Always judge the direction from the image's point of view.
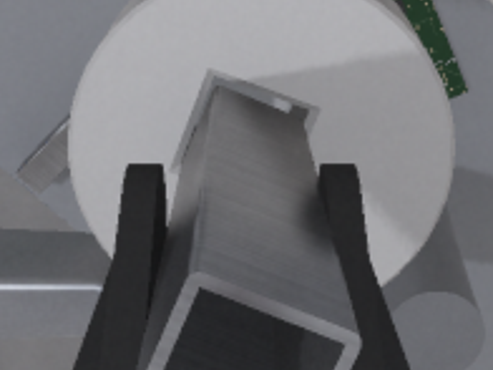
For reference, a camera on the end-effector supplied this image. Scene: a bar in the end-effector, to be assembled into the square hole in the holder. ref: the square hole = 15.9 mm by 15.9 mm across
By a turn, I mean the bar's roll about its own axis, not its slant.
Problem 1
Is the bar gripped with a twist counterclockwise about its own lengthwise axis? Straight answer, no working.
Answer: no
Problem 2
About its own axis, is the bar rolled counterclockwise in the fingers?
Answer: no
